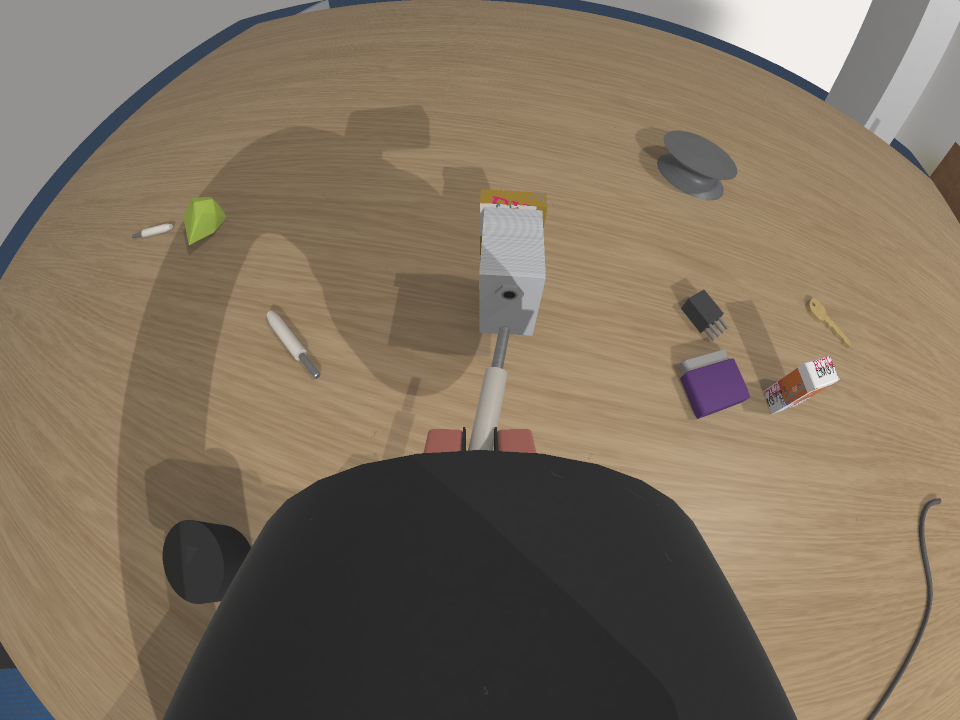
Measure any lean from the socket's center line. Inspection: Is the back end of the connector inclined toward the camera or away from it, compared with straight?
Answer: The back end is inclined 3° toward the camera.
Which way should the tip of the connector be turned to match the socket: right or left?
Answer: Left
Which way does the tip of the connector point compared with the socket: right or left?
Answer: Right
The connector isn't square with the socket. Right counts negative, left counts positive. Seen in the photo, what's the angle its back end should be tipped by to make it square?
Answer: -8°
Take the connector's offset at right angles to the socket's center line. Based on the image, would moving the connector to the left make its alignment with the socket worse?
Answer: Yes
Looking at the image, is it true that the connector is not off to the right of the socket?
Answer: Yes
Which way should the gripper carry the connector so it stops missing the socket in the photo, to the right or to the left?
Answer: It should carry it to the right.
